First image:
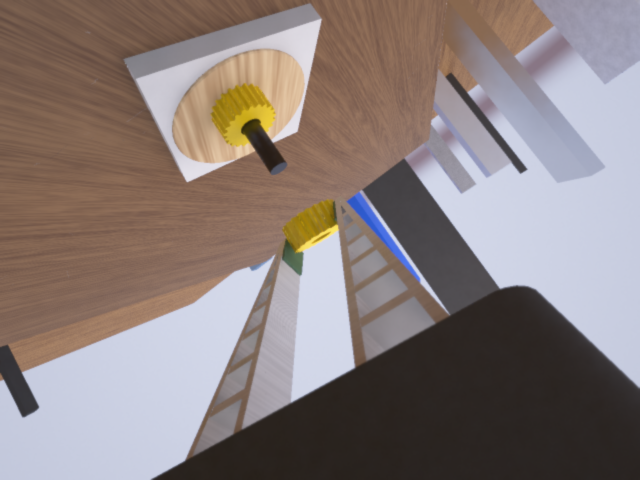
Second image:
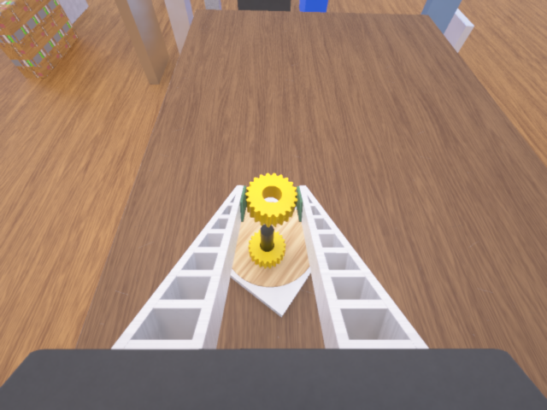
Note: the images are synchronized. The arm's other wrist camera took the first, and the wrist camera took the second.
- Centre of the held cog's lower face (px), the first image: (308, 215)
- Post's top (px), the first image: (279, 168)
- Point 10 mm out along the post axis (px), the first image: (288, 182)
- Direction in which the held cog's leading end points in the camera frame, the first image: [-0.51, -0.85, 0.12]
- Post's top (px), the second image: (267, 229)
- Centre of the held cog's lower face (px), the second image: (270, 205)
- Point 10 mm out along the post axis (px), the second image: (267, 224)
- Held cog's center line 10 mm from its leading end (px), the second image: (271, 198)
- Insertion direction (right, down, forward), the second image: [-0.02, 0.53, 0.85]
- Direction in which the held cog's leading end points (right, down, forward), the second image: [-0.07, 0.51, 0.86]
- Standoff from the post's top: 3.22 cm
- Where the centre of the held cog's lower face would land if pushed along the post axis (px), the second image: (270, 225)
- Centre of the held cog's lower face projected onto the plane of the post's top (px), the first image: (278, 172)
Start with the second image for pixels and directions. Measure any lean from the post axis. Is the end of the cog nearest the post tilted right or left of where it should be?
left
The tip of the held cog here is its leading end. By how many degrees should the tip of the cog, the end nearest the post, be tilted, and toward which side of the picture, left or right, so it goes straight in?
3° to the right
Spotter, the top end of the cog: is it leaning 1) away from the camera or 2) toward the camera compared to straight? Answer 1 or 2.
2
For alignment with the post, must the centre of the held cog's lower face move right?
No
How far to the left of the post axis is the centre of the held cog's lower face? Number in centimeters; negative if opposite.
-0.23
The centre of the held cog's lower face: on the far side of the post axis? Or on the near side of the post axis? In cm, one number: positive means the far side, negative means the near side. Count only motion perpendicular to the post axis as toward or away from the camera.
0.37
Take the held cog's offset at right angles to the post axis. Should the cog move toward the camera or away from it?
toward
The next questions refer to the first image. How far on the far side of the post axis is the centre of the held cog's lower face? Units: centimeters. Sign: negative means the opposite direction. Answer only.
0.43
